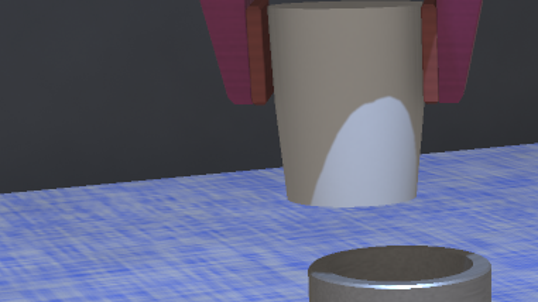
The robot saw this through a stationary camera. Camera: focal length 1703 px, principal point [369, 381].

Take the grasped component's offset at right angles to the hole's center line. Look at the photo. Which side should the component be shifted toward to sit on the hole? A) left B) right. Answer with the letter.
B

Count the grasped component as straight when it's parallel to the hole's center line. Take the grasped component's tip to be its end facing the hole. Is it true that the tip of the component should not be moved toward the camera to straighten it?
Yes

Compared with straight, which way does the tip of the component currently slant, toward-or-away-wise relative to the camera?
Toward the camera

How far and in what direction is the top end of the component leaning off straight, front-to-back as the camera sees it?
2° away from the camera
